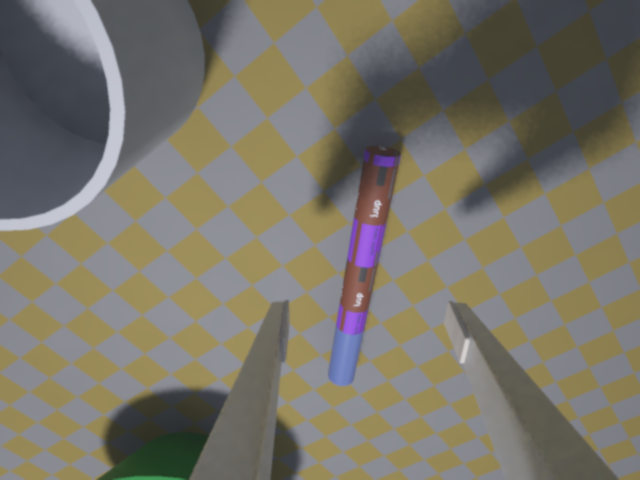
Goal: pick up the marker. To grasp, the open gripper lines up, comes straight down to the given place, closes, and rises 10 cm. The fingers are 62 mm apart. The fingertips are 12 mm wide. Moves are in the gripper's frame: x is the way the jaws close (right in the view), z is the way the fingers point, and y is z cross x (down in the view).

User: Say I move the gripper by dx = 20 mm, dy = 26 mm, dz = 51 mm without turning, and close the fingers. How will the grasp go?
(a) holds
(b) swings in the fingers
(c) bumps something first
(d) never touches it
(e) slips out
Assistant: a

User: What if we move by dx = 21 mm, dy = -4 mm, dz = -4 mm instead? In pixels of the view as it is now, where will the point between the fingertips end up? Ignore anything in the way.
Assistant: (425, 309)

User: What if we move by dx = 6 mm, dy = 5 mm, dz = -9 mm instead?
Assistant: (384, 337)

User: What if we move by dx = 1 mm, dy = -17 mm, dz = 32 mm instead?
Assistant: (365, 234)

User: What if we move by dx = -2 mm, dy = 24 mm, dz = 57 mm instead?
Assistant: (351, 279)

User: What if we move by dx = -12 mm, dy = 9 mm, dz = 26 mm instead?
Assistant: (335, 290)

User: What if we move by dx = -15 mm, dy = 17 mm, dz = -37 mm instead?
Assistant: (331, 420)

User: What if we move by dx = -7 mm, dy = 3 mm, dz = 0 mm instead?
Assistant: (349, 316)

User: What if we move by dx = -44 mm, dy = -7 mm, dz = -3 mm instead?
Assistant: (255, 301)
